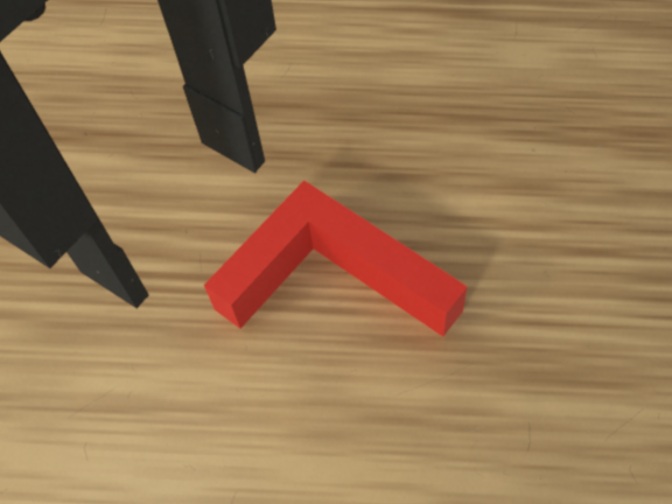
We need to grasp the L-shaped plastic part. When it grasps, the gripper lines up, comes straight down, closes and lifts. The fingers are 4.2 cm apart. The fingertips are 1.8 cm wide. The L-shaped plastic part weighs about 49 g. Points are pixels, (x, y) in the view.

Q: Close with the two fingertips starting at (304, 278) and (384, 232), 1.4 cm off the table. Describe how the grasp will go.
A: It's held firmly, and lifts cleanly.
